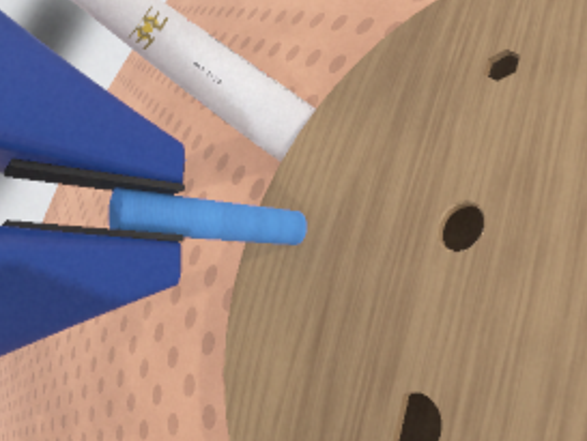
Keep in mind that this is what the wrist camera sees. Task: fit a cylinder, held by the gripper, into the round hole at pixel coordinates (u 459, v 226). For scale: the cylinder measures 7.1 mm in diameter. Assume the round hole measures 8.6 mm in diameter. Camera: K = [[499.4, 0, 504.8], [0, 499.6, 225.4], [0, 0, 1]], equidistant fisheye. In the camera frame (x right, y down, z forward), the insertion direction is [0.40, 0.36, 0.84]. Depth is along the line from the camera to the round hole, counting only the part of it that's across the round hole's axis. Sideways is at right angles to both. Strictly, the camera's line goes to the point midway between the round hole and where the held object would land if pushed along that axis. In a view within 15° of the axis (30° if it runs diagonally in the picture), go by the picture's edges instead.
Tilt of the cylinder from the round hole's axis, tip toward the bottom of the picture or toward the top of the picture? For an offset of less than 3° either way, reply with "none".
up
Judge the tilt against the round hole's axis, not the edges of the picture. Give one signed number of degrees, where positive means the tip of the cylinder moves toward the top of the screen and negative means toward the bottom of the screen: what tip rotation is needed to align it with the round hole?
-16
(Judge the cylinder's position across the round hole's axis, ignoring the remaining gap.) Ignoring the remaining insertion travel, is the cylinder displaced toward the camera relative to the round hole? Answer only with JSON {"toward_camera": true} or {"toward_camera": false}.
{"toward_camera": false}
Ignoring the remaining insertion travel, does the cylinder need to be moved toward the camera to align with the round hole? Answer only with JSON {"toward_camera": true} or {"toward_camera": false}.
{"toward_camera": true}
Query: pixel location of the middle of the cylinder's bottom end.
(295, 228)
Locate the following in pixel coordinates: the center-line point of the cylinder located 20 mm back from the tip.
(216, 220)
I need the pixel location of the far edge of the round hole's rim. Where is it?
(441, 217)
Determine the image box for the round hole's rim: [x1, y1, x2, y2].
[437, 202, 482, 250]
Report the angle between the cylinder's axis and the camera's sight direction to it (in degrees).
50
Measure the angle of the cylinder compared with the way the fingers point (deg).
0
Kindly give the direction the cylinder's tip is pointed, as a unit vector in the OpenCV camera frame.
[0.43, 0.07, 0.90]
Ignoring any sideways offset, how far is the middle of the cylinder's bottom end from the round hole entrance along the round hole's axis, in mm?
1.2 mm
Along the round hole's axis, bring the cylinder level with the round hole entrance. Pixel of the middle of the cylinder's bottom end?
(299, 230)
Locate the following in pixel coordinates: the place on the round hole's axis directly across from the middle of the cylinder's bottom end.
(456, 223)
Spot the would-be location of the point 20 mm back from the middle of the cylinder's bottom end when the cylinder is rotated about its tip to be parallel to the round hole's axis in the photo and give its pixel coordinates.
(222, 189)
